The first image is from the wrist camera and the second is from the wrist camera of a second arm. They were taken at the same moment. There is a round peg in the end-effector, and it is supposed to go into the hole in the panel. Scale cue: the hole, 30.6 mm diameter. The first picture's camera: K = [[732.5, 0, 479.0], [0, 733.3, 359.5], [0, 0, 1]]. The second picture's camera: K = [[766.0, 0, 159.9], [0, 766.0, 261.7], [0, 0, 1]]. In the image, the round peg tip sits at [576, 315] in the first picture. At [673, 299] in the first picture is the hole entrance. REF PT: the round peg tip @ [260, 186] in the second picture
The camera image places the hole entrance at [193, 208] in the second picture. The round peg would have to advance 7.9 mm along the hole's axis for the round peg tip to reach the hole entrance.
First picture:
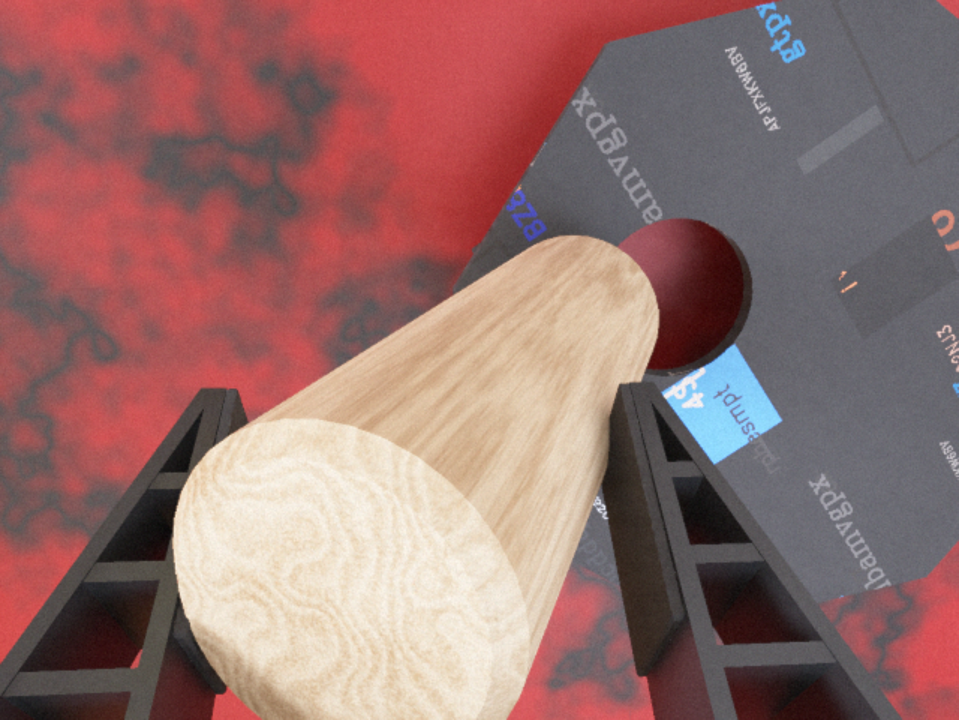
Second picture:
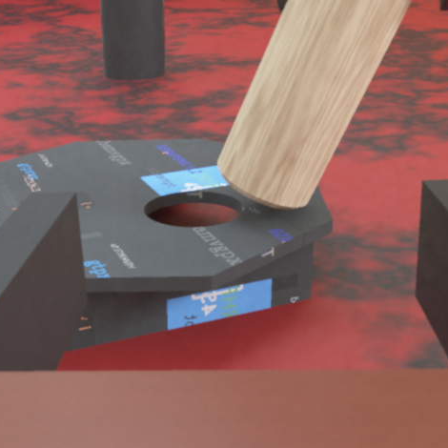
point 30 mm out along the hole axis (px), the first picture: [736, 344]
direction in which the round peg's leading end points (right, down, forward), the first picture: [0.32, -0.30, 0.90]
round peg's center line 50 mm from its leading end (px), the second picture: [337, 24]
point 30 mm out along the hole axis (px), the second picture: [192, 111]
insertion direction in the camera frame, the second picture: [0.03, 0.91, 0.42]
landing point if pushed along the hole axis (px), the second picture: [259, 211]
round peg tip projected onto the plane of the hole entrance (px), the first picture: [568, 305]
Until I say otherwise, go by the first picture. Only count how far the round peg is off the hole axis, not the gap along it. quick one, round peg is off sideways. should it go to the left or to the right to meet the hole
to the right
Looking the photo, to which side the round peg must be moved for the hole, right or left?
Right
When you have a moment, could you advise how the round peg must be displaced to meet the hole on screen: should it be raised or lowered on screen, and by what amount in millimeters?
Raised, 1 mm
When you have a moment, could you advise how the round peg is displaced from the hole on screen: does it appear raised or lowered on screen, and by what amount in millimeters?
Lowered, 1 mm
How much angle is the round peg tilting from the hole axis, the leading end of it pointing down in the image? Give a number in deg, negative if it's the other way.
-1.0
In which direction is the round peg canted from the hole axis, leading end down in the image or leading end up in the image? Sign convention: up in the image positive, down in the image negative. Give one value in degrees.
1.0
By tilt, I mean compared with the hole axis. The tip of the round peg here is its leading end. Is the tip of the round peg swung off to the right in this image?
Yes.
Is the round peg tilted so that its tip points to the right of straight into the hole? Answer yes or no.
yes
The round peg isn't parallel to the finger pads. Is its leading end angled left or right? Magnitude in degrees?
right, 22.7 degrees
